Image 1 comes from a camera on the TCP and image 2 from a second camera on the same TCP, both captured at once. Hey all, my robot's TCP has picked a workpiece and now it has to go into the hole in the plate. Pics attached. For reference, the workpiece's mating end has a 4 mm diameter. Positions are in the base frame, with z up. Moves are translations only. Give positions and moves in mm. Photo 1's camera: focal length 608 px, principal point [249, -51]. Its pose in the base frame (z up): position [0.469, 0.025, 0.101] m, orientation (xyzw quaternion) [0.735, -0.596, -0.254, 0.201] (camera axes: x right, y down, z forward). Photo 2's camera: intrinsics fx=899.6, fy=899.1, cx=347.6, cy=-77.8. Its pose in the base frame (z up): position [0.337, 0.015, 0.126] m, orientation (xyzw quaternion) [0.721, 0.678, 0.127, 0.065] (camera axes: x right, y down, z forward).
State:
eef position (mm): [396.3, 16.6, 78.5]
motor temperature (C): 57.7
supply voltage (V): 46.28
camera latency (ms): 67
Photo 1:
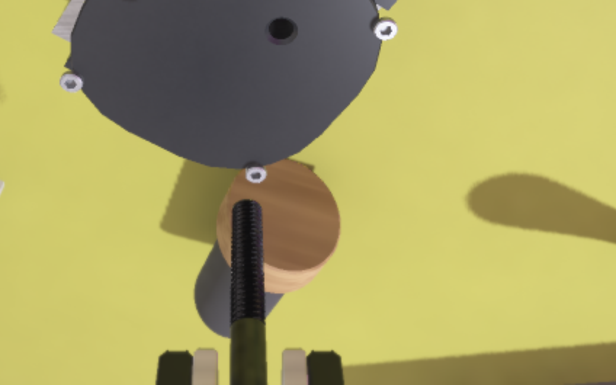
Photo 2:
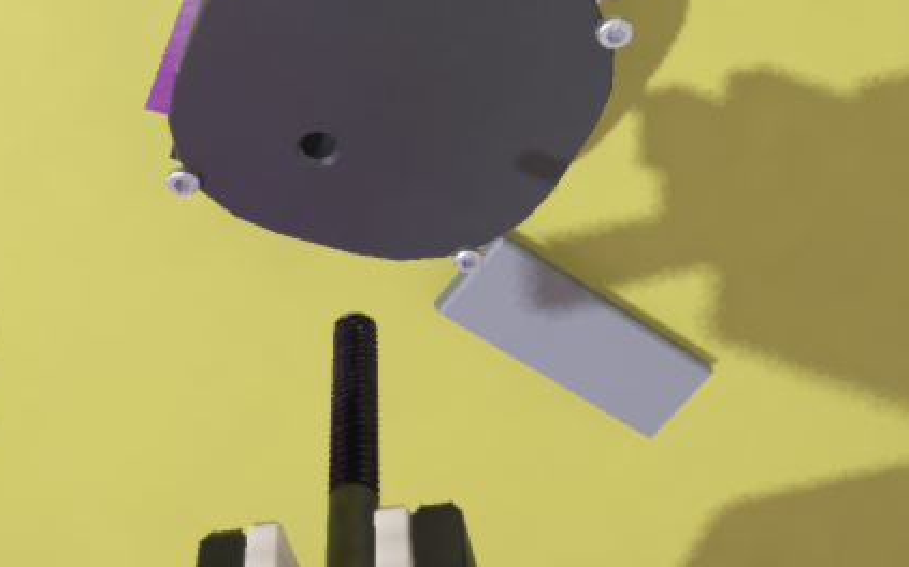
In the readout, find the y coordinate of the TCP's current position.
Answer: 16.6 mm
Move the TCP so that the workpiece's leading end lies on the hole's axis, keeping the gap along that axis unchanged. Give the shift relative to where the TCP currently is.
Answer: [7.6, -4.3, -2.1]
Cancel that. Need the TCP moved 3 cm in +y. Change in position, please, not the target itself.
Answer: [0.0, 30.0, 0.0]
